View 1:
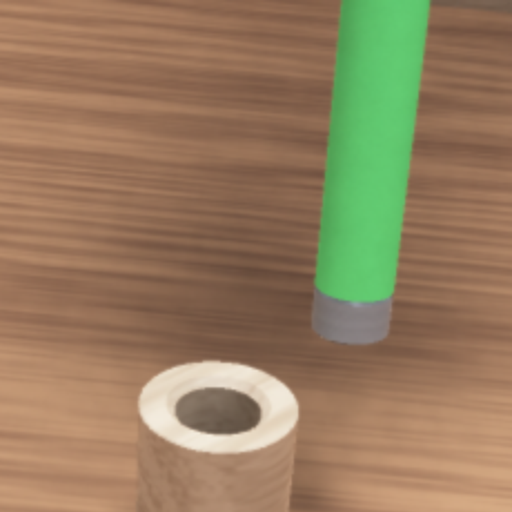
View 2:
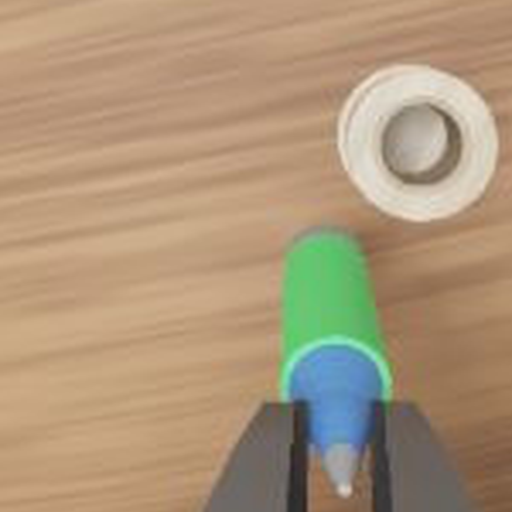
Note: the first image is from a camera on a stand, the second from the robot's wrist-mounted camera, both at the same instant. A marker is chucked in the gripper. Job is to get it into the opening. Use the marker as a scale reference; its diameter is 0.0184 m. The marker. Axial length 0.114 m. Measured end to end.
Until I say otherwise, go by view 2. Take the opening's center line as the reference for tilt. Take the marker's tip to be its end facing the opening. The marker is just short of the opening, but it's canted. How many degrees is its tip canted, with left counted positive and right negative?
+2°
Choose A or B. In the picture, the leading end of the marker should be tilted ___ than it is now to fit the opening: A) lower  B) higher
A
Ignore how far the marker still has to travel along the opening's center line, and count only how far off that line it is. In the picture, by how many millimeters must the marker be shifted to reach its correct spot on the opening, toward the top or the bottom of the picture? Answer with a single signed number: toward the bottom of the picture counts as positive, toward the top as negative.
-26.1 mm
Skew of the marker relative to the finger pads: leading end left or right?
left
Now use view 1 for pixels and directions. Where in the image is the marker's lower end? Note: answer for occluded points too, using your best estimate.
(349, 331)
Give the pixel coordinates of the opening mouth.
(218, 404)
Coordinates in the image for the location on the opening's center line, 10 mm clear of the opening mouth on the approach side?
(221, 367)
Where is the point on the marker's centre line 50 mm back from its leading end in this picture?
(372, 120)
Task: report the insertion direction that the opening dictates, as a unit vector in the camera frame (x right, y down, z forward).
[-0.08, 0.77, 0.63]
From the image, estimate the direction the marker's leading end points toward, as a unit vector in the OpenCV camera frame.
[-0.07, 0.85, 0.53]
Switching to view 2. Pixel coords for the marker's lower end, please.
(324, 260)
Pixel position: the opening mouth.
(422, 145)
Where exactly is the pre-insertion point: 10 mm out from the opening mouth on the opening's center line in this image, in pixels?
(425, 148)
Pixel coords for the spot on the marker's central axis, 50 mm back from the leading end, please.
(330, 331)
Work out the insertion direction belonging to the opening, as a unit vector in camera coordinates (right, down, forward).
[-0.03, 0.05, 1.00]
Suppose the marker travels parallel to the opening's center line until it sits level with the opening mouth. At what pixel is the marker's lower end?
(324, 253)
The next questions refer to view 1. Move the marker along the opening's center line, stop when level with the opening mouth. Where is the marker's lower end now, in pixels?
(344, 368)
